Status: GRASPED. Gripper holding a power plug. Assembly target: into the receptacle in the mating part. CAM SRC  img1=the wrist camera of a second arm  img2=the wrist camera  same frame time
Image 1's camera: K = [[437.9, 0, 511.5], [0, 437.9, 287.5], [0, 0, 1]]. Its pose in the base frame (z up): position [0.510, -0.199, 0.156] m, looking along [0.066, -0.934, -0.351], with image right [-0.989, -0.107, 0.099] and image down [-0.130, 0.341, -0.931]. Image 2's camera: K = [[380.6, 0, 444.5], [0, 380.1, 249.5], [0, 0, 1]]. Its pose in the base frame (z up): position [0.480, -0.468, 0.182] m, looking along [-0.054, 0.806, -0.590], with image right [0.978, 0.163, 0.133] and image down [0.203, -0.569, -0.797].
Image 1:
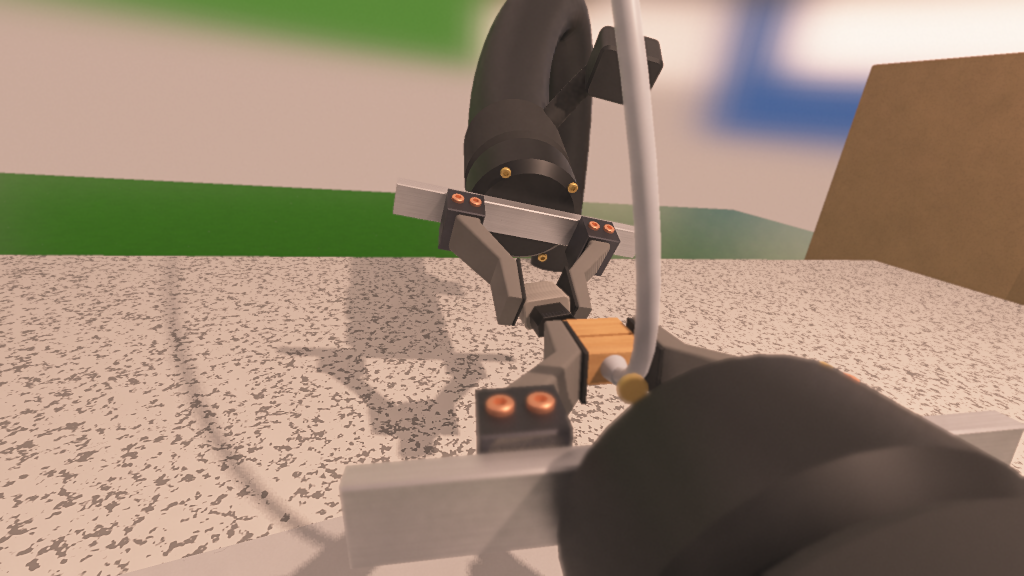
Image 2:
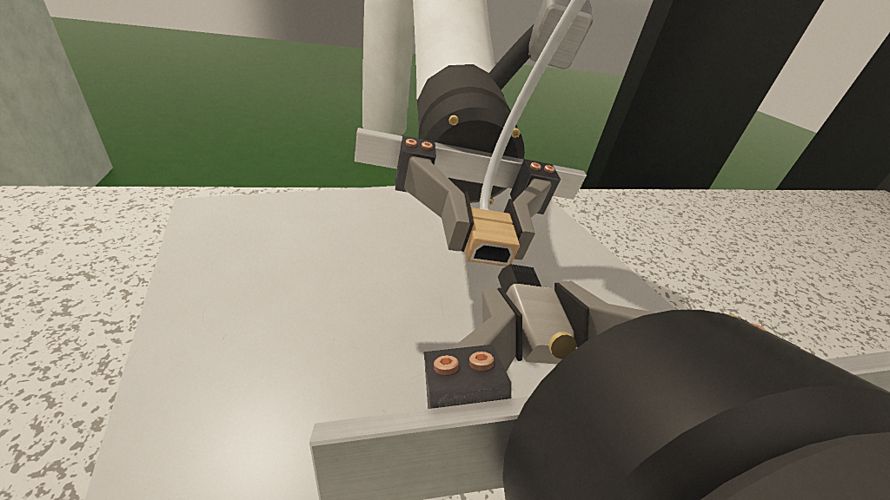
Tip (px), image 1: (557, 325)
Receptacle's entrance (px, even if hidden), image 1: (589, 335)
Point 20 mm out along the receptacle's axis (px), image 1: (573, 315)
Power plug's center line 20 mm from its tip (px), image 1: (542, 307)
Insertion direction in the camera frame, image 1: [0.13, 0.29, -0.95]
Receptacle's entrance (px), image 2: (493, 253)
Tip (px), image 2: (517, 272)
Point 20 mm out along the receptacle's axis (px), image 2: (501, 288)
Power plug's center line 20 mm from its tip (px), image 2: (532, 310)
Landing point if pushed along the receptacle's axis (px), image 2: (513, 255)
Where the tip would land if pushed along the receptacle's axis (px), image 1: (564, 335)
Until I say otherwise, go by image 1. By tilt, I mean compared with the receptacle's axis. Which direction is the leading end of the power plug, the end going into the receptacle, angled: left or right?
right
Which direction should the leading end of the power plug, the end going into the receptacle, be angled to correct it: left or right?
left
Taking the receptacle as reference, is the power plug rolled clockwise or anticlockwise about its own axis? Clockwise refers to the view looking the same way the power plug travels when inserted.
Clockwise
